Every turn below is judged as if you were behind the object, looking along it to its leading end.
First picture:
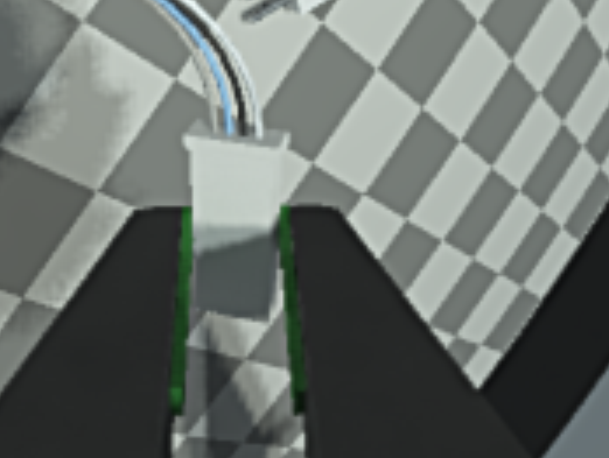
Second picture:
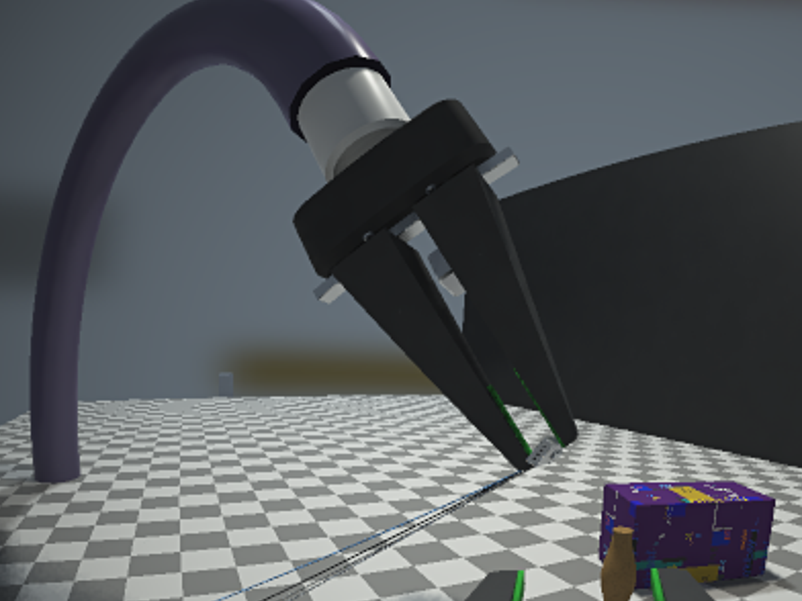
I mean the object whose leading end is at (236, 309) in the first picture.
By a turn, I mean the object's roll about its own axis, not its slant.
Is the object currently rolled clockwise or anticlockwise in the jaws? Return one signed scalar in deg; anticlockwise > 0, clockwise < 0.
-18

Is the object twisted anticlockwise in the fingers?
No
